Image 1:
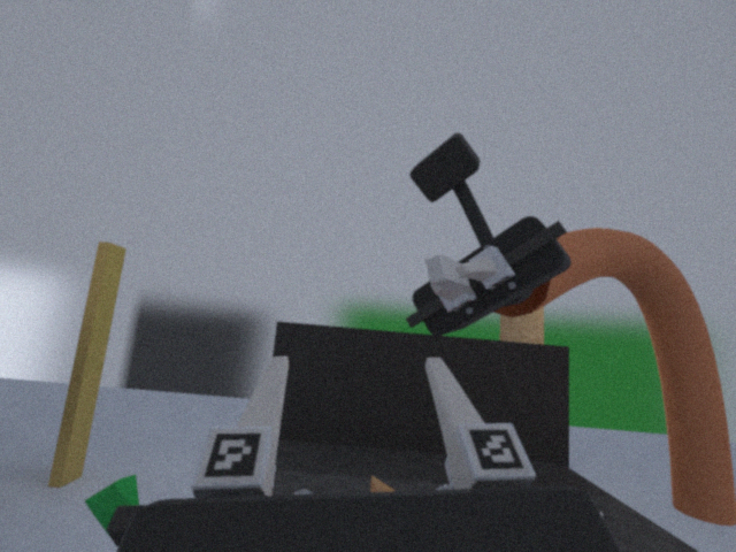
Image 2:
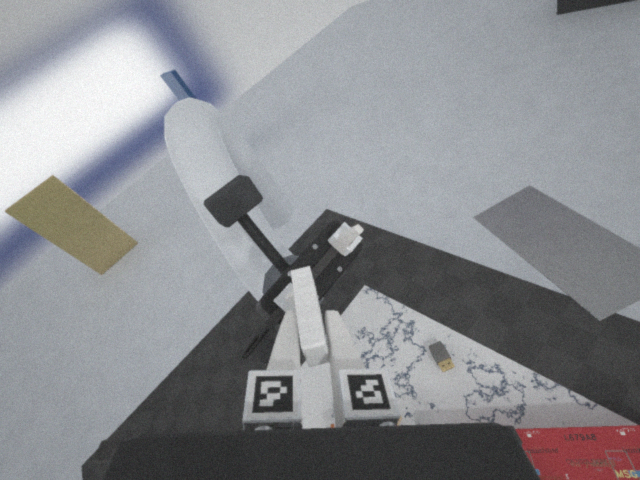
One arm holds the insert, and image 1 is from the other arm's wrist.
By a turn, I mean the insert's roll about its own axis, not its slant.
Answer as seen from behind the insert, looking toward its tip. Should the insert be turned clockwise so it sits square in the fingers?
Yes
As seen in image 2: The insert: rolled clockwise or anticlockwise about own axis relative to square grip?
Anticlockwise
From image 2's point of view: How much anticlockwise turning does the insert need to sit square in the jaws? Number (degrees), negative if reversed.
-16
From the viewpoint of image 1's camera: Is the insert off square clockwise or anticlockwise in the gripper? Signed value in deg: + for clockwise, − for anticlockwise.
16
